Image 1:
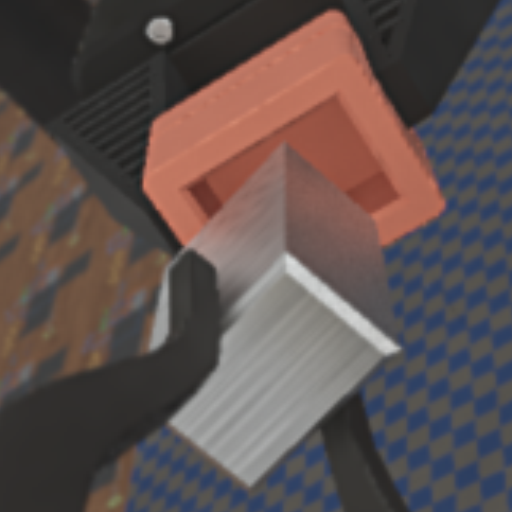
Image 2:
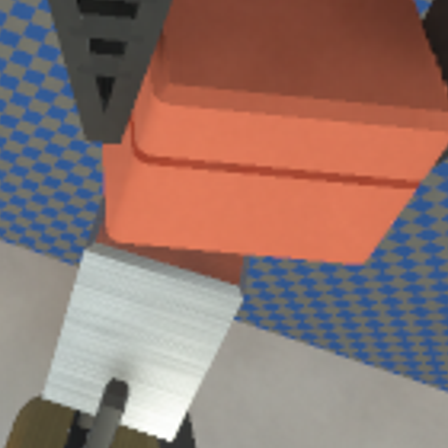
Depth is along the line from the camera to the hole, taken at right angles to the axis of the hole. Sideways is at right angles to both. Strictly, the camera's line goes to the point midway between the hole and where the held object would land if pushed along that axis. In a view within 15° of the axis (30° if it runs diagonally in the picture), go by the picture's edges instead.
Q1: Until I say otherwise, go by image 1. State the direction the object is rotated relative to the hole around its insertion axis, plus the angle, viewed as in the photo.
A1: counterclockwise, 16°

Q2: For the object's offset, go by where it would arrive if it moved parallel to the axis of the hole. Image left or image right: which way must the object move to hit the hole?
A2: Image right

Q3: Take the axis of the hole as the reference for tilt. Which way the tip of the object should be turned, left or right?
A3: It should be turned to the left.

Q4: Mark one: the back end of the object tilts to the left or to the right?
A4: left

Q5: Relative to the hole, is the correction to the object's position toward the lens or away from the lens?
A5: Toward the lens

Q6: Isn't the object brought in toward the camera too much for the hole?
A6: No

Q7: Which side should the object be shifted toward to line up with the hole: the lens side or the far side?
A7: the lens side

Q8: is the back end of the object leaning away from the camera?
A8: no
